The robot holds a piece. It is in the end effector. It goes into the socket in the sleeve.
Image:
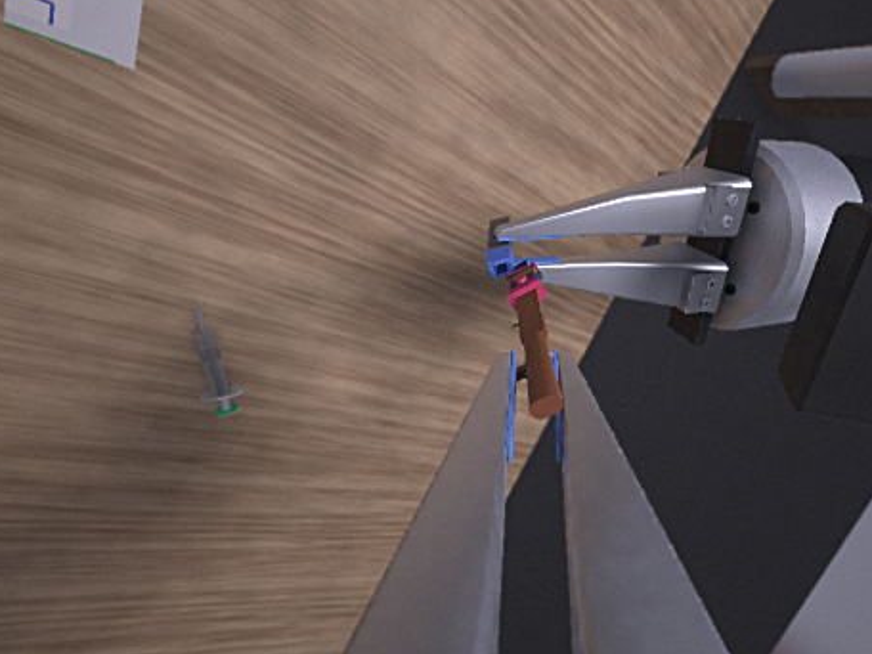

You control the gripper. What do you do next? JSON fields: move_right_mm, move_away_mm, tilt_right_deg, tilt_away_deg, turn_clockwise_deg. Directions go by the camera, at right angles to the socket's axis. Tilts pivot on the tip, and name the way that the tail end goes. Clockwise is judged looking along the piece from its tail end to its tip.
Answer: {"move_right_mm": -6.8, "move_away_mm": 2.0, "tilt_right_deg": -2, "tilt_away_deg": 5, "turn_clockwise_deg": 14}
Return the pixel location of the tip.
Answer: [521, 265]
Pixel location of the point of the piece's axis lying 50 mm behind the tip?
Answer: [536, 346]
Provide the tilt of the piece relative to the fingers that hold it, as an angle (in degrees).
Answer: 10°
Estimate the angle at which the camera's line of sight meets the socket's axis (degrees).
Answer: 27°
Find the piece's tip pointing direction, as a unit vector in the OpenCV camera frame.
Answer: [-0.10, -0.46, 0.88]
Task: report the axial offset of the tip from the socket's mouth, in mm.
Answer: 2 mm
